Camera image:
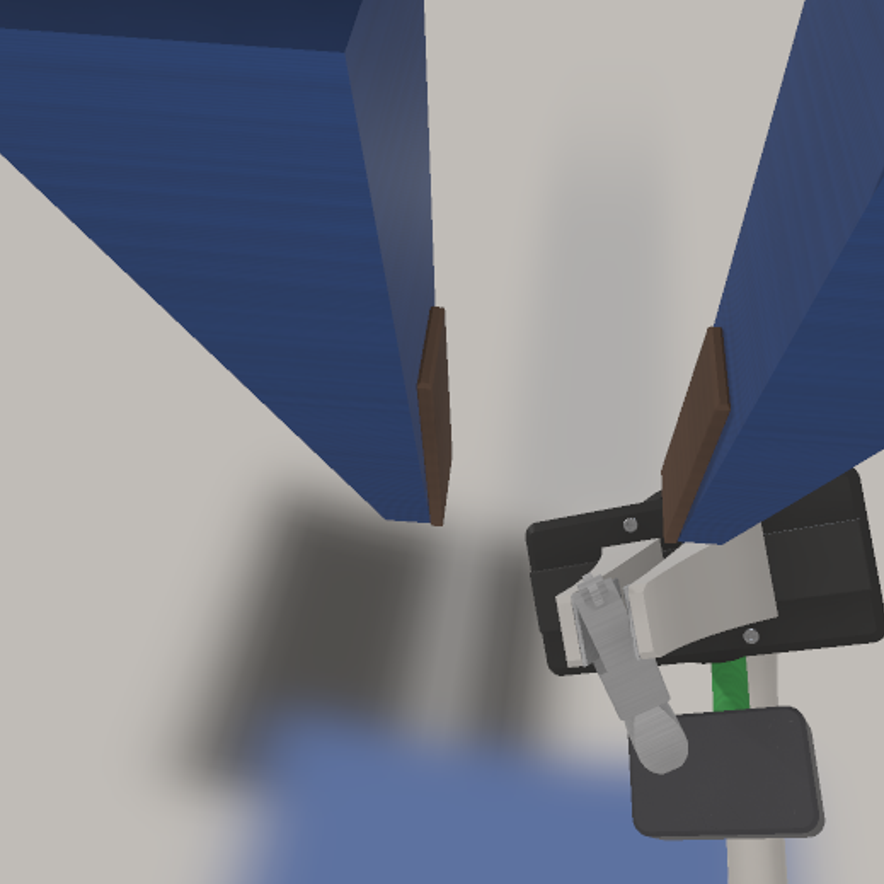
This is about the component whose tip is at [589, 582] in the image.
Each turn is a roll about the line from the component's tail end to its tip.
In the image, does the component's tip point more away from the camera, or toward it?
toward

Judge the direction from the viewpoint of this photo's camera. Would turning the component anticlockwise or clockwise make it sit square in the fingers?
clockwise
